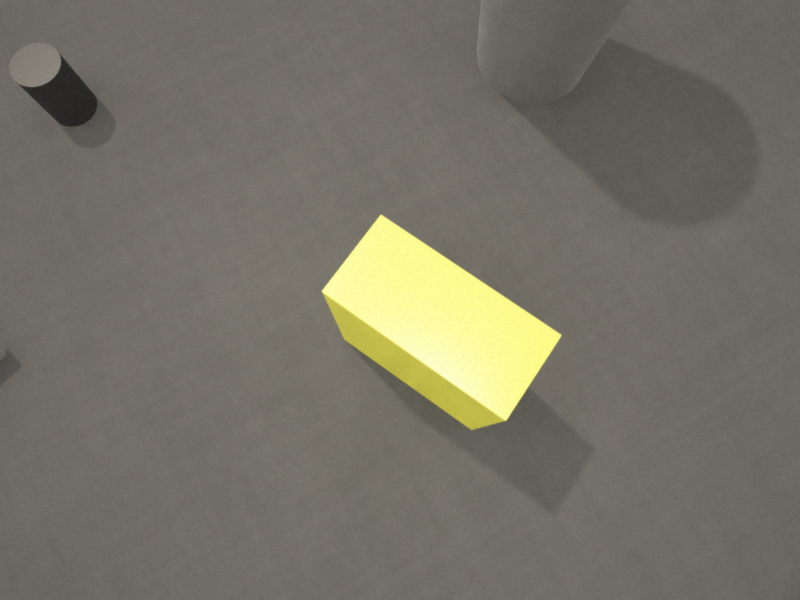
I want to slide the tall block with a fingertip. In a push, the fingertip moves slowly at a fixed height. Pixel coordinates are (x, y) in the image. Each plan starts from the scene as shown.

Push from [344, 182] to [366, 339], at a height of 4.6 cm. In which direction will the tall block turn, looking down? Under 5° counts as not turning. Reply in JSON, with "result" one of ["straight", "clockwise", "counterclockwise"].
{"result": "counterclockwise"}

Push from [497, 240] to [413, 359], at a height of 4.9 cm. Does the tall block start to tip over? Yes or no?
Yes

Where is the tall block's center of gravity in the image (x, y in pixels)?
[432, 337]
